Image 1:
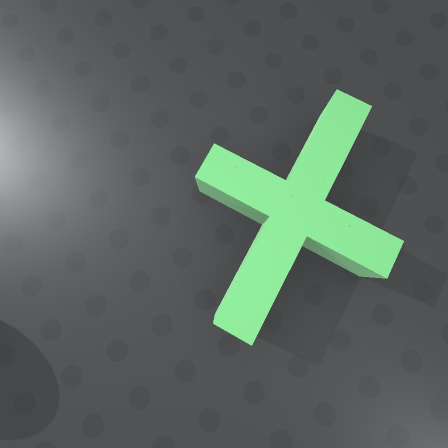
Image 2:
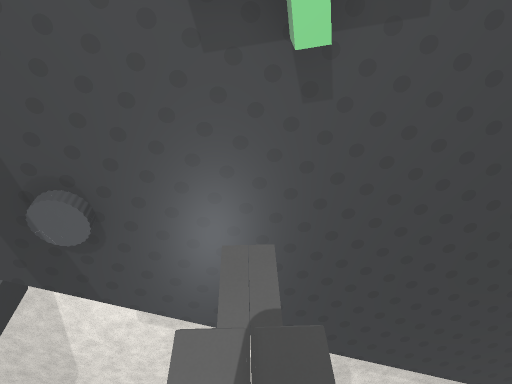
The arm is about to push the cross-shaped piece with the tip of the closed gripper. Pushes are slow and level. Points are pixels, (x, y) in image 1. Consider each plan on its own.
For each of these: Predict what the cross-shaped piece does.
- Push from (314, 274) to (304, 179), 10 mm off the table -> It slides, and turns counterclockwise by about 30° (seen from above).
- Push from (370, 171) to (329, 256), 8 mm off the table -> It slides, and turns clockwise by about 25° (seen from above).
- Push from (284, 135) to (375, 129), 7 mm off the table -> It slides, and turns clockwise by about 25° (seen from above).
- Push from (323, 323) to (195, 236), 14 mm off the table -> It slides, and turns clockwise by about 45° (seen from above).
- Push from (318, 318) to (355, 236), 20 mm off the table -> It slides, and turns counterclockwise by about 20° (seen from above).
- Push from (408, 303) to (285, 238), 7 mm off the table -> It slides, and turns clockwise by about 10° (seen from above).
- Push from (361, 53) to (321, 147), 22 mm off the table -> It slides along with almost no turn.
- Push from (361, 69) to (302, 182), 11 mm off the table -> It slides along with almost no turn.
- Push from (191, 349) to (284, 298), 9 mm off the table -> It slides, and turns counterclockwise by about 15° (seen from above).
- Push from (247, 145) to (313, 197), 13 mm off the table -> It slides, and turns clockwise by about 20° (seen from above).
